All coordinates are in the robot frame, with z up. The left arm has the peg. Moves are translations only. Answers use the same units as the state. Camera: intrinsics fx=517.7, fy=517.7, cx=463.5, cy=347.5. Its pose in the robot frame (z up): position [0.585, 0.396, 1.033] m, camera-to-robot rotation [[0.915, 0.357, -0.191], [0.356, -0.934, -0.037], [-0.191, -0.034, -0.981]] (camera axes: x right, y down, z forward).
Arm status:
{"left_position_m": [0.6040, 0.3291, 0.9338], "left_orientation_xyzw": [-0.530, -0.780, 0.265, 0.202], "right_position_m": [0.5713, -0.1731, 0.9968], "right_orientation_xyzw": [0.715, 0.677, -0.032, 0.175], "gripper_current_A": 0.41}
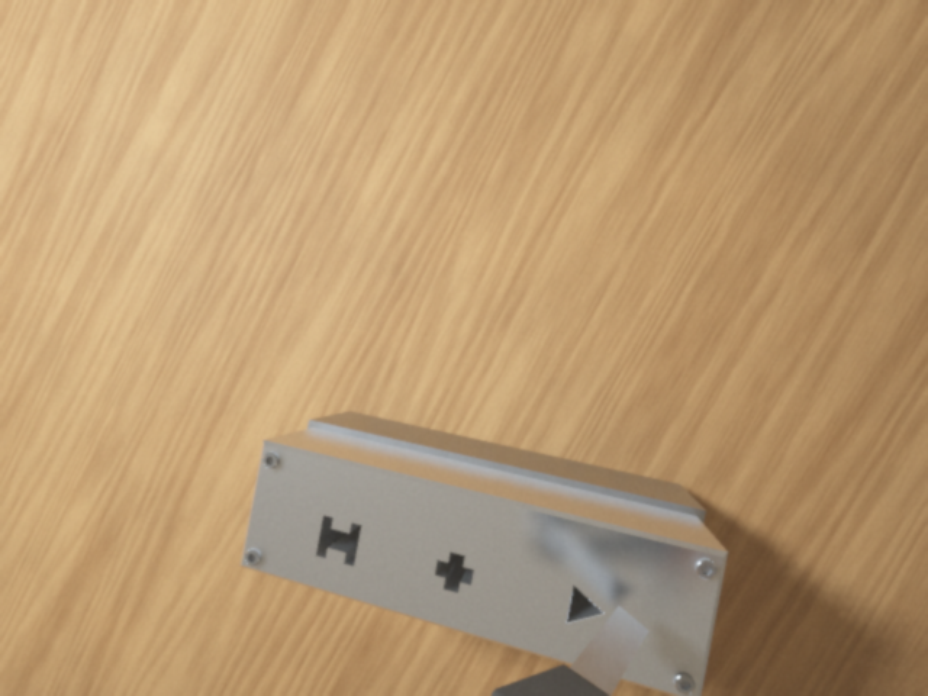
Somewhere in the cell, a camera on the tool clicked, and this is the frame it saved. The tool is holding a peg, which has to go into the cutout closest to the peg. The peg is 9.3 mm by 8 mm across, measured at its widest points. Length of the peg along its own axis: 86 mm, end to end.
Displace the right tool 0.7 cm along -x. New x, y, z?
[0.5643, -0.1731, 0.9968]
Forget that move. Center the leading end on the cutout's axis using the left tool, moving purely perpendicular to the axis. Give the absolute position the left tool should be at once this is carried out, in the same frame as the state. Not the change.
[0.5929, 0.3234, 0.9338]
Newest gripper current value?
0.41 A
